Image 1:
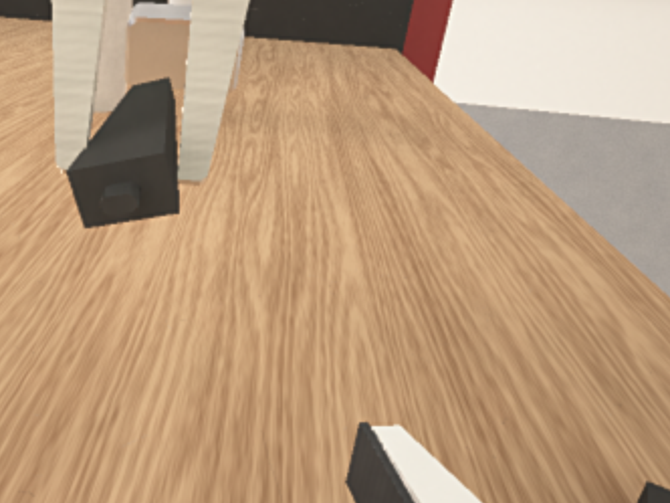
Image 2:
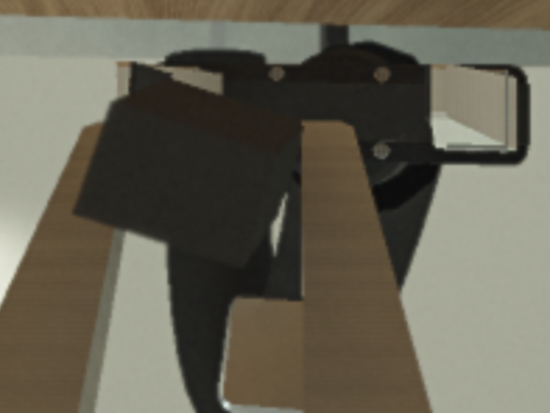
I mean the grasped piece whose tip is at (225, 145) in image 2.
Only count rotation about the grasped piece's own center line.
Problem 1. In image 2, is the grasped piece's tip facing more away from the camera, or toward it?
Away

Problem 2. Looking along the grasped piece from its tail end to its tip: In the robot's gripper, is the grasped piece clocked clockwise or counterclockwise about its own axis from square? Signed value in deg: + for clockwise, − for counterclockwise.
18
